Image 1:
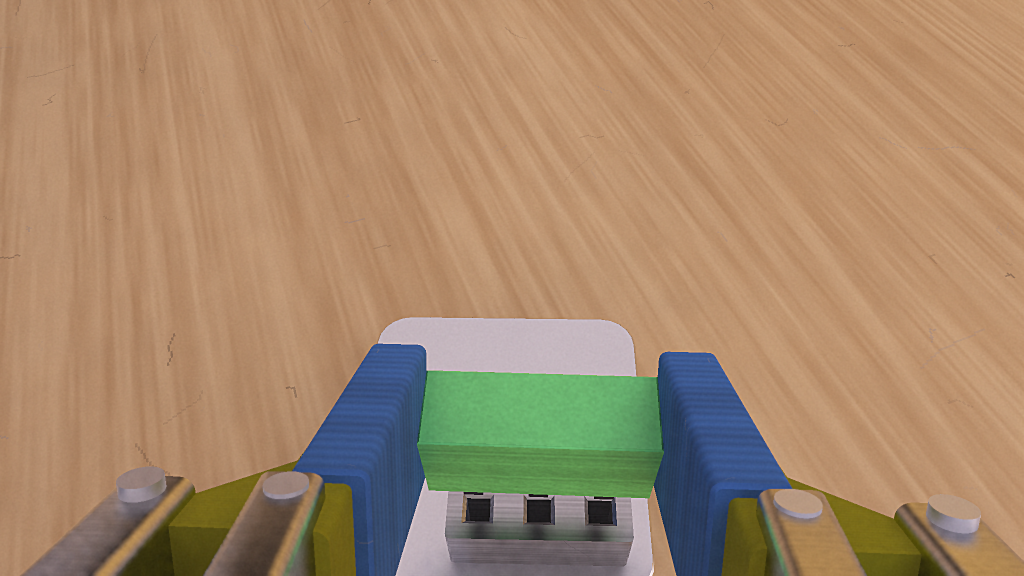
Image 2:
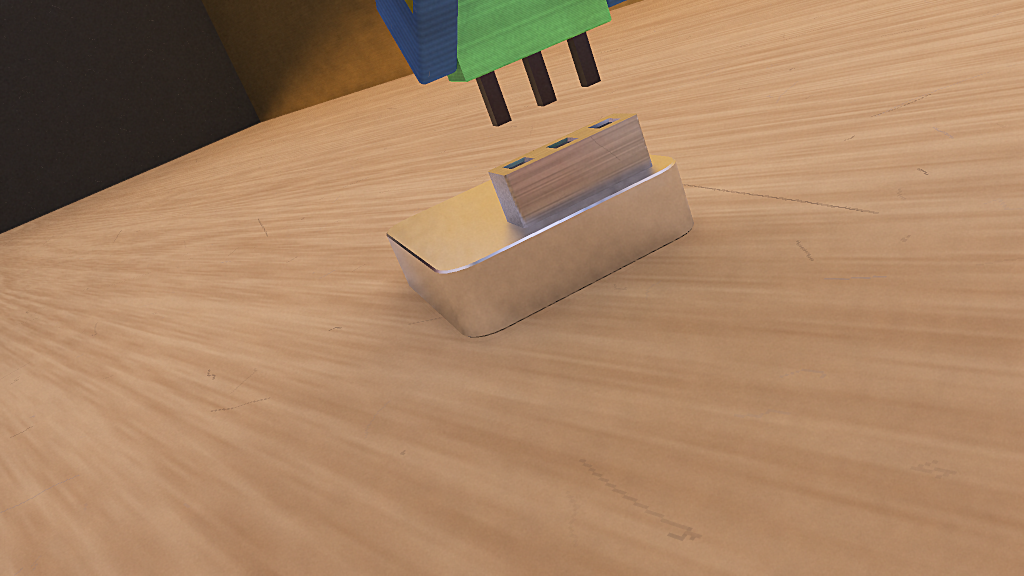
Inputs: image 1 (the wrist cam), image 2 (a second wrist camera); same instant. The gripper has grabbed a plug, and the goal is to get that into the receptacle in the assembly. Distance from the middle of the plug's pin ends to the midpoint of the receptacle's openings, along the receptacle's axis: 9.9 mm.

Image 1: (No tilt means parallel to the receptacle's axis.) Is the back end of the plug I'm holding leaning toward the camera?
Yes.
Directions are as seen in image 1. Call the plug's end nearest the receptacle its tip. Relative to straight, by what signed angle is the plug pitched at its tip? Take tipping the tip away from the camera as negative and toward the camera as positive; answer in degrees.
-2°
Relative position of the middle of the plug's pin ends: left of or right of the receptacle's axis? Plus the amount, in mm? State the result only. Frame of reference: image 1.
Left, 0.2 mm
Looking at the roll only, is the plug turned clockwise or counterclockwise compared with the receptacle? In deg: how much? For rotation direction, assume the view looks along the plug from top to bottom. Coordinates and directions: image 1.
Clockwise, 1°
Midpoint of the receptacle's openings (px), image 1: (539, 509)
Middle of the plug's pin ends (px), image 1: (538, 487)
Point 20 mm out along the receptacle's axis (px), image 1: (540, 463)
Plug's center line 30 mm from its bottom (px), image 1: (540, 409)
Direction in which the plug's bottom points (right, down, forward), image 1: [0.02, 0.61, 0.79]
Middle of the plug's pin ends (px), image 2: (547, 103)
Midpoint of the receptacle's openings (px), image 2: (561, 142)
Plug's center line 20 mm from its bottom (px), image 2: (518, 17)
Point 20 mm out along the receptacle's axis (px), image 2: (533, 60)
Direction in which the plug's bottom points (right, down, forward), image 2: [0.34, 0.87, 0.37]
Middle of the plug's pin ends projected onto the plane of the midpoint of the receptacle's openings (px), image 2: (561, 143)
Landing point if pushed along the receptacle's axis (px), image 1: (538, 509)
